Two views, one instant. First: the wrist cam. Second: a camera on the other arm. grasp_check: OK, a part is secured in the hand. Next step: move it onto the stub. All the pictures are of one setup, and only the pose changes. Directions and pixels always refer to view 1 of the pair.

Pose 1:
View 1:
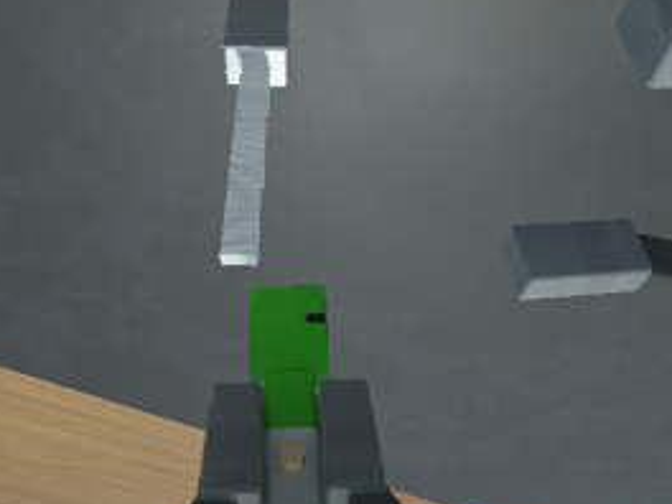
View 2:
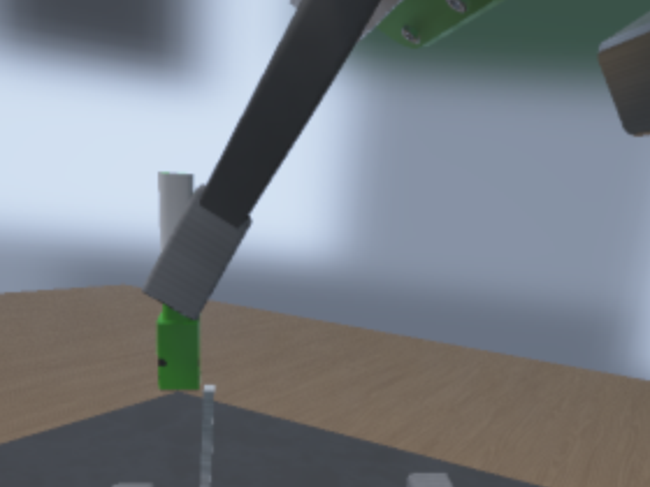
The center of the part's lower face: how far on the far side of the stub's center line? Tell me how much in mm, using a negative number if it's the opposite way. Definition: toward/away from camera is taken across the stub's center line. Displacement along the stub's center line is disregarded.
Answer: 6
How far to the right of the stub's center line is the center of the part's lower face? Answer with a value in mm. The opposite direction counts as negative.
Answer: 9
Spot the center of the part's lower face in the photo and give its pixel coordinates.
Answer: [288, 300]
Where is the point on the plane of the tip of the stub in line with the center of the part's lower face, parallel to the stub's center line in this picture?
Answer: [288, 285]
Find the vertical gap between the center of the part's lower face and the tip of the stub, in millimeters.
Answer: 3 mm

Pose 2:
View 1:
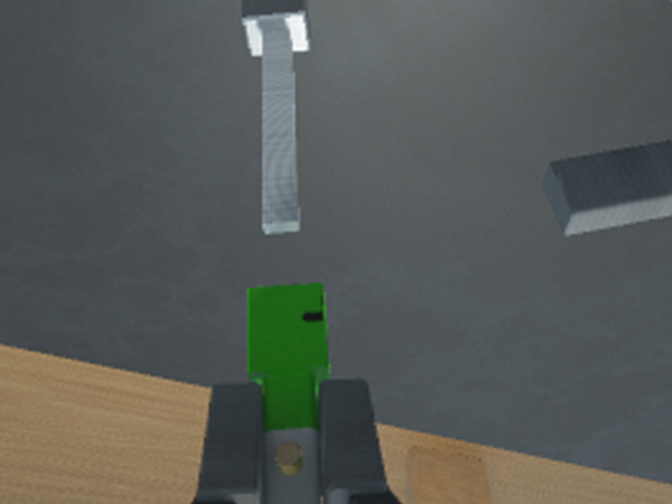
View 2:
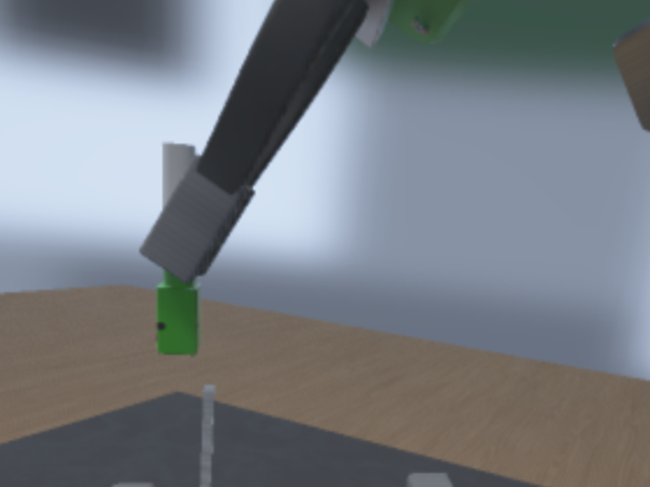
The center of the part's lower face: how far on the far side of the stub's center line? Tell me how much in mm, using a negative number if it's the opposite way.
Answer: 8
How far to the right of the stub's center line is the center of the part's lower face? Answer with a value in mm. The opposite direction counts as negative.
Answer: 1
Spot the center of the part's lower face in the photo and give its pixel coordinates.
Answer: [287, 299]
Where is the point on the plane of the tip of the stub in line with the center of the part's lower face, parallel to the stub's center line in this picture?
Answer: [286, 254]
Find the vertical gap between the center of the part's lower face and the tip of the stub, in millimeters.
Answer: 10 mm

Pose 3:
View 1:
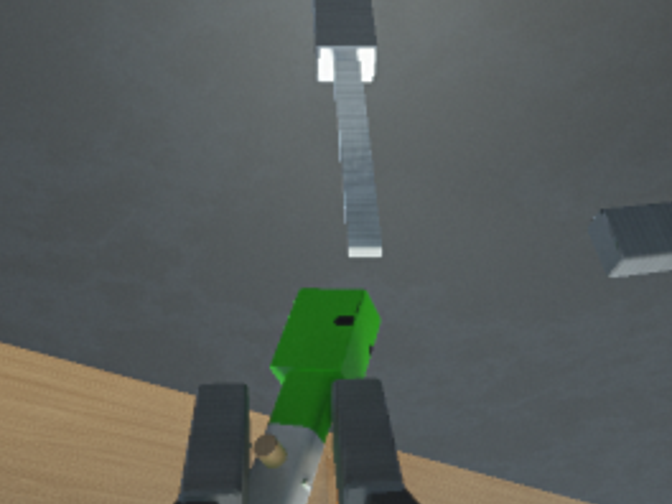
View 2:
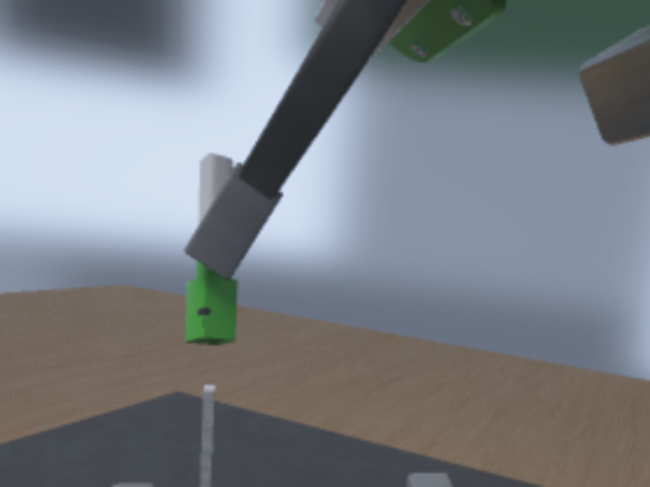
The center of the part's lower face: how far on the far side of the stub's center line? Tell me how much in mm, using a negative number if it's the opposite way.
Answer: 0
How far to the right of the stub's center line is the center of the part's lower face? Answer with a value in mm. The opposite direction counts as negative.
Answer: -5
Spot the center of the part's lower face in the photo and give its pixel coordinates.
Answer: [340, 304]
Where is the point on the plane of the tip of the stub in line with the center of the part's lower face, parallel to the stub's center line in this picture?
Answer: [337, 254]
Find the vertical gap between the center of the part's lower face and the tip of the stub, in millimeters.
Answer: 11 mm
